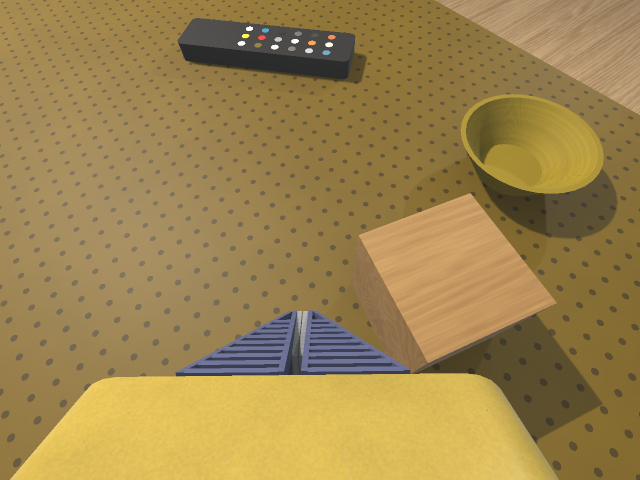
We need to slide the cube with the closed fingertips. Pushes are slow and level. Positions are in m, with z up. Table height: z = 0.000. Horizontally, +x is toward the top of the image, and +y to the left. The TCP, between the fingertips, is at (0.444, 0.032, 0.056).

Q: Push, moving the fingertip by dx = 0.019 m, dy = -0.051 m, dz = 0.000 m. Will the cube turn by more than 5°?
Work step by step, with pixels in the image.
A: The push goes from (303, 324) to (416, 281).
In the image, it goes mostly right.
The center of mass is at (432, 291). Projected to the push's height, it's at (447, 272).
The push's line passes through the center of mass.
Pushing right, through the center of mass, slides it with almost no turn.
Answer: No
